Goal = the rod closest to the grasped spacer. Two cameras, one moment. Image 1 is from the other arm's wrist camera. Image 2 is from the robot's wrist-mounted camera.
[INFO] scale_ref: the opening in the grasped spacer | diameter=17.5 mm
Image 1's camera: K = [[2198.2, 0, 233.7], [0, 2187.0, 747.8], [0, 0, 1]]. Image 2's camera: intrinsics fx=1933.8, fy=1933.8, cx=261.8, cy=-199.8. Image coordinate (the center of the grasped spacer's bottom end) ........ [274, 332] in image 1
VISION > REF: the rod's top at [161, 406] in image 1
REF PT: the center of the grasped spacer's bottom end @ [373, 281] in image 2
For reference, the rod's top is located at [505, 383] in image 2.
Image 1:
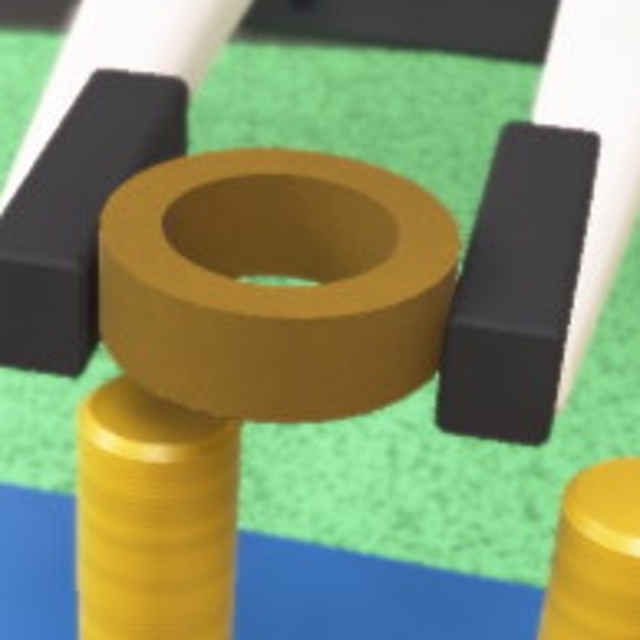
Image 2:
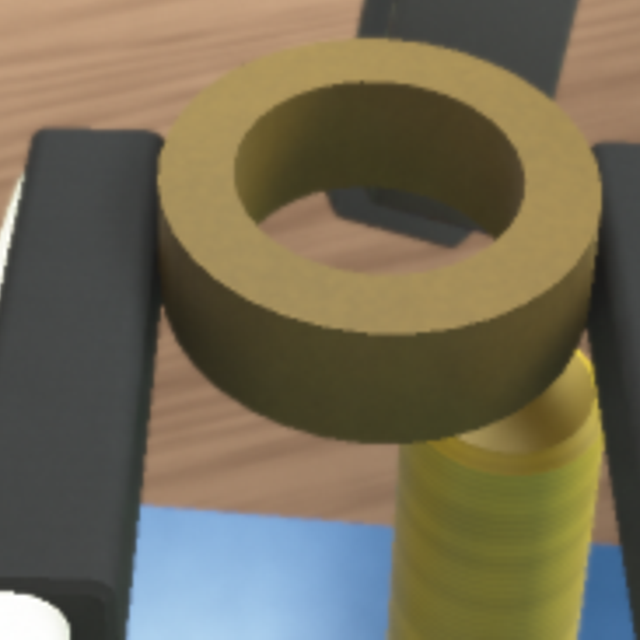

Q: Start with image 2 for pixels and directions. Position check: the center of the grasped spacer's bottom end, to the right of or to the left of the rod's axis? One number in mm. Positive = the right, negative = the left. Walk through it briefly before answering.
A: Lower end at [373, 281], rod at [505, 383]
Gap along the axis ≈ 8.2 mm
Pushed straight on, it lands at [368, 376]
Its miss has a component of 136.8 px to the left
Scale that way ≈ 15.65 px/mm
Offset = 136.8 / 15.65 = 8.7 mm
Answer: -8.7

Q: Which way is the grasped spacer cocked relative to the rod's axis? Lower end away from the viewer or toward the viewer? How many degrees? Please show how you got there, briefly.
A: If it were straight, the grasped spacer would be seen about 46° from end-on
It's seen about 46° from end-on
Its rear end leans 46 - 46 = 0°
Answer: 0°
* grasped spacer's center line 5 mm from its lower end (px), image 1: [278, 274]
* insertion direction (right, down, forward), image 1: [-0.04, 0.76, 0.65]
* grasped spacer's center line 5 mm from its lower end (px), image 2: [376, 220]
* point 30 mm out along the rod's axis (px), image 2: [542, 1]
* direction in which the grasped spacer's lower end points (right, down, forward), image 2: [-0.01, 0.87, 0.50]
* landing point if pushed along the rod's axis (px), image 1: [268, 424]
